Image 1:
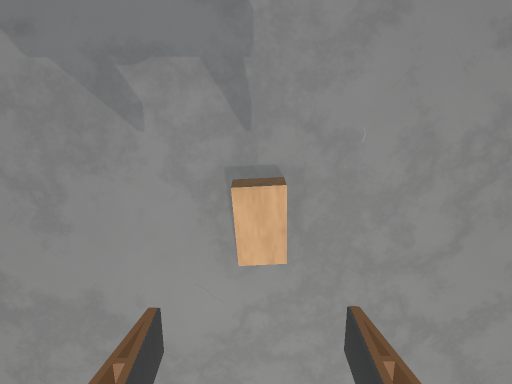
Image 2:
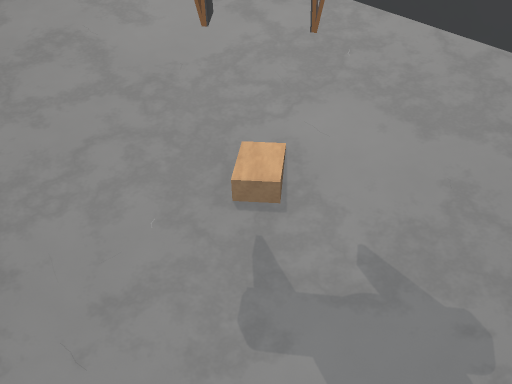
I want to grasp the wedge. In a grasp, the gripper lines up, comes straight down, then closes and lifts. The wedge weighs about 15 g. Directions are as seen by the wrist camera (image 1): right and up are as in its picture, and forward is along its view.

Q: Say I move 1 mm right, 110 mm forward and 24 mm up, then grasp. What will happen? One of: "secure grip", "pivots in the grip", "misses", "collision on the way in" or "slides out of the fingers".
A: misses

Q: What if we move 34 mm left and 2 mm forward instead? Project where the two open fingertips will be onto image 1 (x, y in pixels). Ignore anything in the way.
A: [63, 327] and [243, 326]

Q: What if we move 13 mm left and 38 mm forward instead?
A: [153, 297] and [293, 296]

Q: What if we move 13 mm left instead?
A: [123, 330] and [306, 328]

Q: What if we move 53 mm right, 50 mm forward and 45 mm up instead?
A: [304, 192] and [433, 191]

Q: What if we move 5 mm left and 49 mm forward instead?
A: [178, 290] and [309, 289]

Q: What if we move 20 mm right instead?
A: [224, 330] and [406, 328]

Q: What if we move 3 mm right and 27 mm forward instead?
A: [186, 304] and [336, 303]
